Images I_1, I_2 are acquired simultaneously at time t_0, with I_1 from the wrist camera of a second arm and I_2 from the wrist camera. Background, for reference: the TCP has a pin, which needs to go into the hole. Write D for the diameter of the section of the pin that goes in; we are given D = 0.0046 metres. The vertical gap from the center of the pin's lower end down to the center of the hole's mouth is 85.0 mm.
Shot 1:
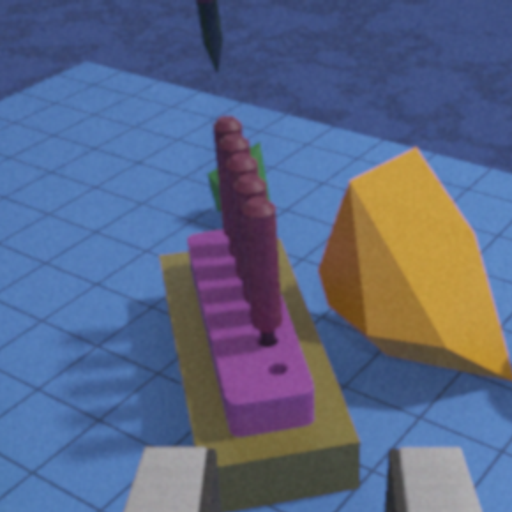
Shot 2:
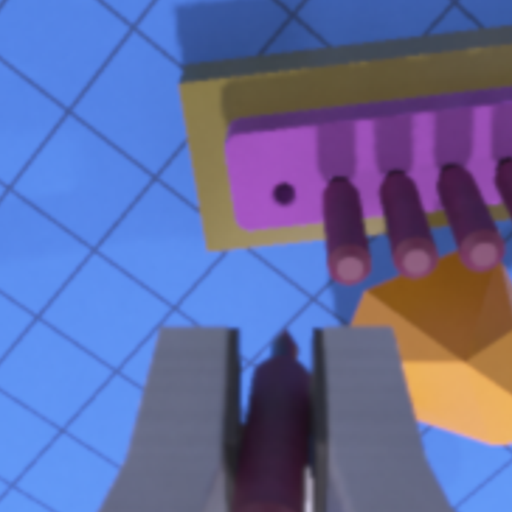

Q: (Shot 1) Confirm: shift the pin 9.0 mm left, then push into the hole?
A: No. That move goes the wrong way. Swing the pin's rear end 3° right and 3° to the far side, pivoting on its tip. Shift the pin 9.0 mm right. Then push it straight in.
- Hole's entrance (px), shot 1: (276, 368)
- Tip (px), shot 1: (217, 71)
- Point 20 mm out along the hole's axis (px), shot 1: (273, 310)
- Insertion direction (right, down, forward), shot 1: [0.03, 0.73, 0.68]
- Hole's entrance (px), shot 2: (284, 194)
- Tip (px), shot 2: (286, 330)
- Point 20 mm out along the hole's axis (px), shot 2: (284, 226)
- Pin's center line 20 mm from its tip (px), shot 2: (280, 389)
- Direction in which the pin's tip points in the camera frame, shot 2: [0.05, -0.43, 0.90]
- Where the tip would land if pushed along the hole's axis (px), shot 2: (286, 158)
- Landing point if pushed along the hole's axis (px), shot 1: (245, 369)
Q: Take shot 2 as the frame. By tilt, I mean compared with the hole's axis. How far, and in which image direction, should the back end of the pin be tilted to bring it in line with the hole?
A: 3° to the right
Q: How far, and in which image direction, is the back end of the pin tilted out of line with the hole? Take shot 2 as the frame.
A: 3° to the left
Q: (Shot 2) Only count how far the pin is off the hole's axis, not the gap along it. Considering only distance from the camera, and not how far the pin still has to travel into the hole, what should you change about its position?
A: Move it farther from the camera
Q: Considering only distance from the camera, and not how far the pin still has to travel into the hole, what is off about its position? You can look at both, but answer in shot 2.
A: It is too close to the camera
